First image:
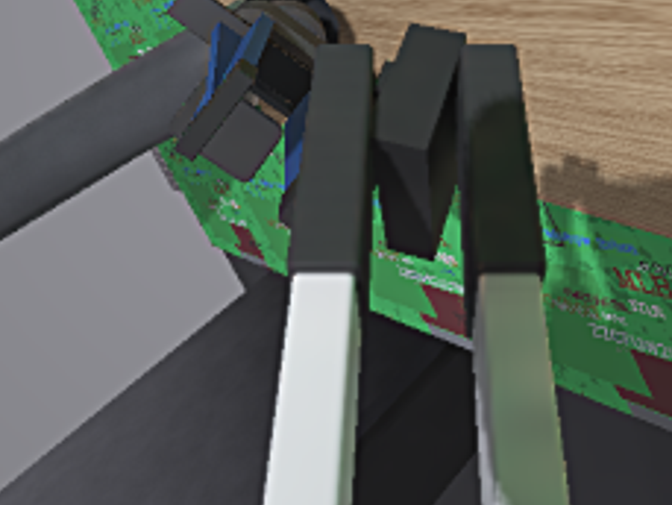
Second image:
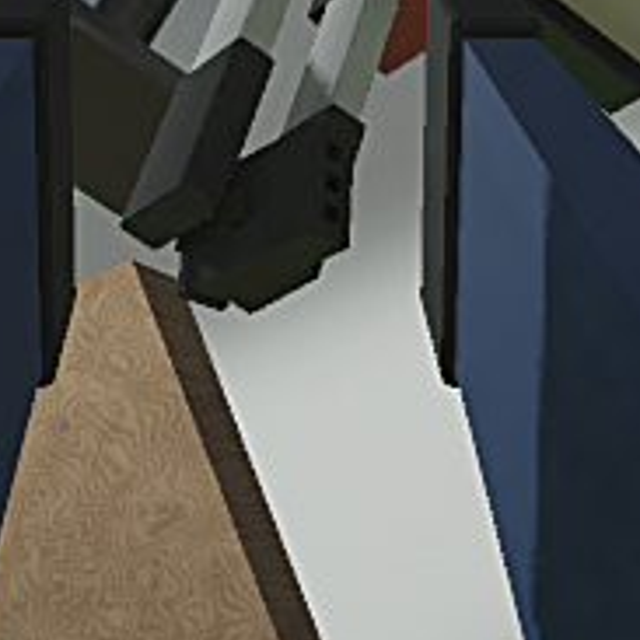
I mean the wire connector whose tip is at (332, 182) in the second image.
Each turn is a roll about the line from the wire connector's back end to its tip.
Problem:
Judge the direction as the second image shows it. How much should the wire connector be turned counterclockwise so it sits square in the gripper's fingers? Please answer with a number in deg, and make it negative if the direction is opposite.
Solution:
-17
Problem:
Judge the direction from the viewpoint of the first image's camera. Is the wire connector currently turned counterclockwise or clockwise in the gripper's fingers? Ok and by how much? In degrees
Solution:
clockwise, 17°
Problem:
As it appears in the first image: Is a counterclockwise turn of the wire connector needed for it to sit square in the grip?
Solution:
yes
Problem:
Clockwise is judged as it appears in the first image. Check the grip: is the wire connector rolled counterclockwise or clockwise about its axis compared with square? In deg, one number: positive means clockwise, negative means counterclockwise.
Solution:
+17
